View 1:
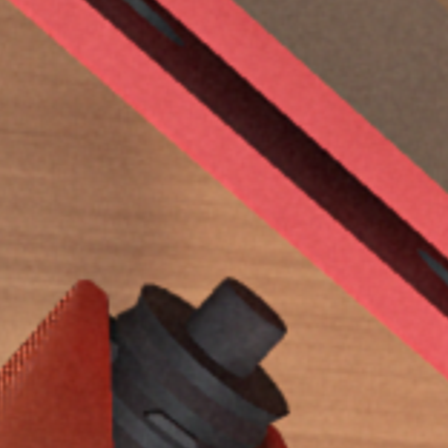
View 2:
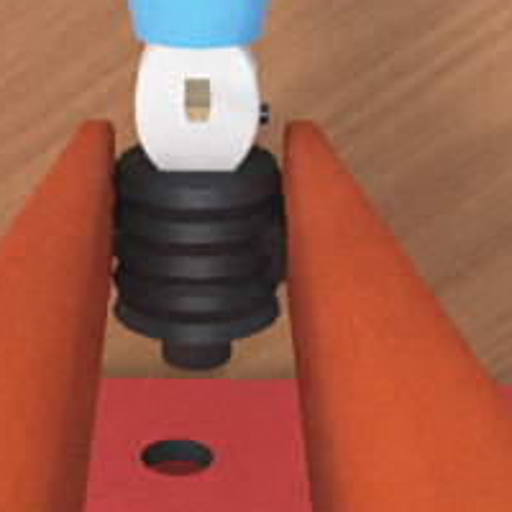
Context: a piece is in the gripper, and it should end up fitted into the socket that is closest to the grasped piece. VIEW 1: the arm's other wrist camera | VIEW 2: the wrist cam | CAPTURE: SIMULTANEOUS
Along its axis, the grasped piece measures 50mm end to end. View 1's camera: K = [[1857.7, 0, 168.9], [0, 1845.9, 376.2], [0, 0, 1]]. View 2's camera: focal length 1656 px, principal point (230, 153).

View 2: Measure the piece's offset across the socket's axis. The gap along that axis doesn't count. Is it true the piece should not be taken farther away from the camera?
No
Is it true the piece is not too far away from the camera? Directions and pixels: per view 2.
Yes
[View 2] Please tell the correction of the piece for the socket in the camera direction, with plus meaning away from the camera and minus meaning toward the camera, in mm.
+1.3 mm
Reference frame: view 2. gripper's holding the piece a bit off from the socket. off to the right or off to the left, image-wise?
to the right
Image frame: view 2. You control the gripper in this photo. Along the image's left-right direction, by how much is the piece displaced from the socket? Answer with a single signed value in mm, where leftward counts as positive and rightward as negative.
-1.6 mm
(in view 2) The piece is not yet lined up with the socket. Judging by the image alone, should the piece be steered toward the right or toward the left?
Toward the left
